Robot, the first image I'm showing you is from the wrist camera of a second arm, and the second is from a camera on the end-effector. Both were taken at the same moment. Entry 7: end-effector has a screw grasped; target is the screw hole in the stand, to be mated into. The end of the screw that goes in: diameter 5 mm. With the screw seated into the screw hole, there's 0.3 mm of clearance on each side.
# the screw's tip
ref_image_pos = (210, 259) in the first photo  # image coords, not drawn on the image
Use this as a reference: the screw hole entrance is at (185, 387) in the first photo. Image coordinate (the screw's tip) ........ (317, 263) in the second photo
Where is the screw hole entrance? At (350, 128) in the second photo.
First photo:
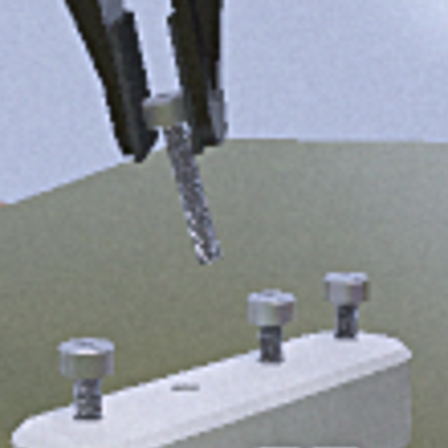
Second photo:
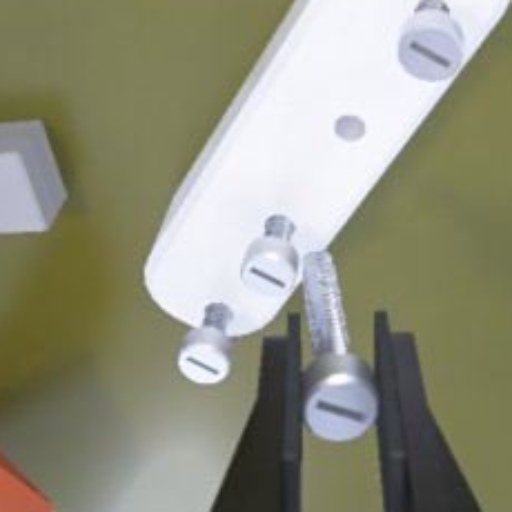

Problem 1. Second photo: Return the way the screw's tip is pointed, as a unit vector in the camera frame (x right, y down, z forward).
[-0.08, -0.33, 0.94]

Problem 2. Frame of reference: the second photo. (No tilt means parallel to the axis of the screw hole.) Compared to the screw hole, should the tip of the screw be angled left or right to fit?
Right.

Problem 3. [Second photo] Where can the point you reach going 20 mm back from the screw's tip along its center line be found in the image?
(330, 346)

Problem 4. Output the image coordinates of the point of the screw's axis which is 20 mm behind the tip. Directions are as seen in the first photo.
(182, 159)

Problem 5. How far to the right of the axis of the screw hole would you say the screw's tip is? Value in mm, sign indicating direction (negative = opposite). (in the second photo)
-2

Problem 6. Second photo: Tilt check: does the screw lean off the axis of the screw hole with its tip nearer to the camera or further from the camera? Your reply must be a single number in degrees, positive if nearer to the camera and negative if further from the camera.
-10.4

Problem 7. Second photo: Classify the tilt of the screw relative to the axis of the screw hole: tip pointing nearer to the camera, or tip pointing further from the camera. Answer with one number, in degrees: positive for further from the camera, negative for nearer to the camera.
+10.4

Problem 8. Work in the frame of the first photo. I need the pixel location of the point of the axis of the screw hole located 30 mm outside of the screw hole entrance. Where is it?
(182, 227)

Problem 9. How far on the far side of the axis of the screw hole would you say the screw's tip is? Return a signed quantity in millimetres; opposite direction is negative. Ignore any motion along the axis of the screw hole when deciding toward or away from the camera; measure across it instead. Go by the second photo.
+10

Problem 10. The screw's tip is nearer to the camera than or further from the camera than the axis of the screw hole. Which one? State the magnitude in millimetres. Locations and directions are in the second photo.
10 mm further

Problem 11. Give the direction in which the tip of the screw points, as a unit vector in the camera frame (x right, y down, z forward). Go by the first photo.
[0.29, 0.92, 0.26]

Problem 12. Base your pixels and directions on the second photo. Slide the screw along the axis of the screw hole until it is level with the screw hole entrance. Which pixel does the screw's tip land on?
(332, 175)

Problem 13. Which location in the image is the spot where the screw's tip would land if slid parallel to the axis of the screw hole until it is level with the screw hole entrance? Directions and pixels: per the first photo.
(212, 374)

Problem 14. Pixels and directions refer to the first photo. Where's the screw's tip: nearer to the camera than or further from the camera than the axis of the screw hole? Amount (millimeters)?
9 mm further

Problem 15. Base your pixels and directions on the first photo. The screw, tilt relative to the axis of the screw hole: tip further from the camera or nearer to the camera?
Further
